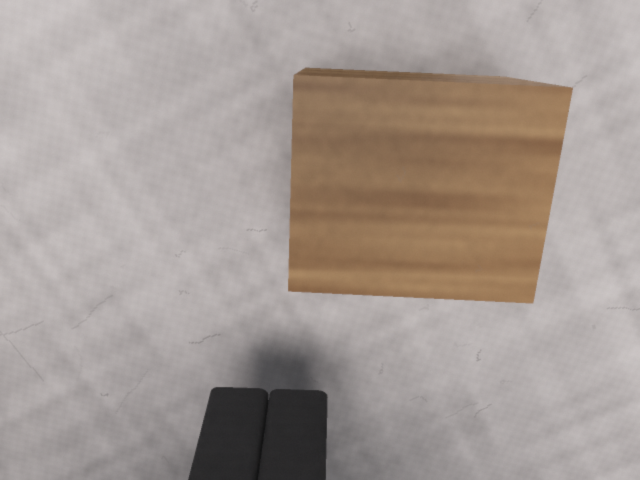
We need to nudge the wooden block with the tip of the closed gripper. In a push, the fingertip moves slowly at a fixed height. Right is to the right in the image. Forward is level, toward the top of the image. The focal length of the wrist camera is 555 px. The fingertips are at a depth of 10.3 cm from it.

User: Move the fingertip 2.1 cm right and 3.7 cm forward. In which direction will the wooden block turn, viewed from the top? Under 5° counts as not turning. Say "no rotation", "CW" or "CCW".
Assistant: no rotation
